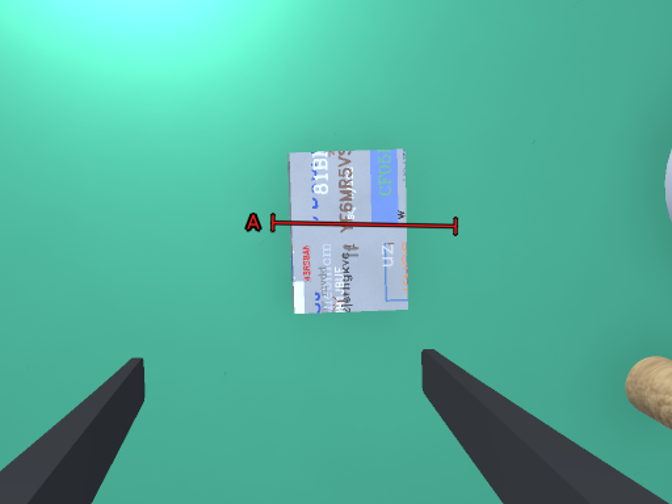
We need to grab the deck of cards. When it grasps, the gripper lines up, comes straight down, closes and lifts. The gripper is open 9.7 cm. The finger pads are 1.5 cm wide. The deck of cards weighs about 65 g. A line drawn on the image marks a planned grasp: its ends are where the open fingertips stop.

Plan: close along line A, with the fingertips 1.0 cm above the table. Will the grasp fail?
No
